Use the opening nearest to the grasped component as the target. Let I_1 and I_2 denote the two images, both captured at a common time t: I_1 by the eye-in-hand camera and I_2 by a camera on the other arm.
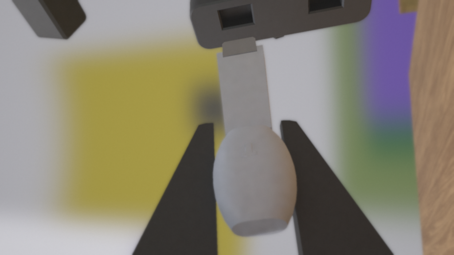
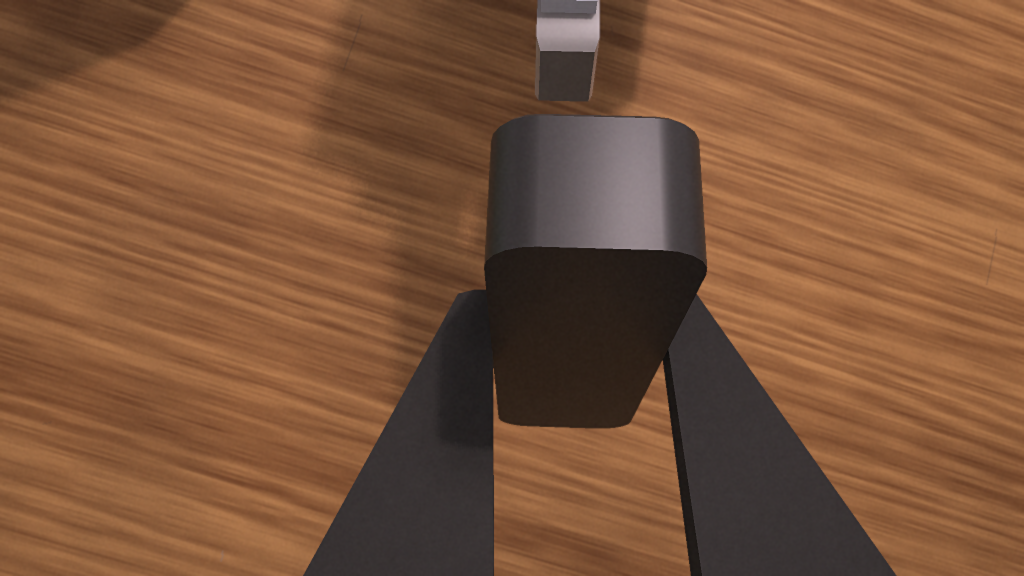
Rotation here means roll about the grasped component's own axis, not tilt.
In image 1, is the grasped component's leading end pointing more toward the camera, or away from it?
Away
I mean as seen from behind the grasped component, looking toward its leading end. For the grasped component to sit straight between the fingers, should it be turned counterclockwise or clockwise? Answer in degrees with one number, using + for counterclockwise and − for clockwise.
-11
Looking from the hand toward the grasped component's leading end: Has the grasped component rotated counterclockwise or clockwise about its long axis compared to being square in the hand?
Counterclockwise
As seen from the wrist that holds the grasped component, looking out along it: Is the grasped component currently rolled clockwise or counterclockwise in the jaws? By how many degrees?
Counterclockwise, 11°
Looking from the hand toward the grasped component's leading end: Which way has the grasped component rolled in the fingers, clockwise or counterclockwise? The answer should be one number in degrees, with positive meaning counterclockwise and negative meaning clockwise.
+11
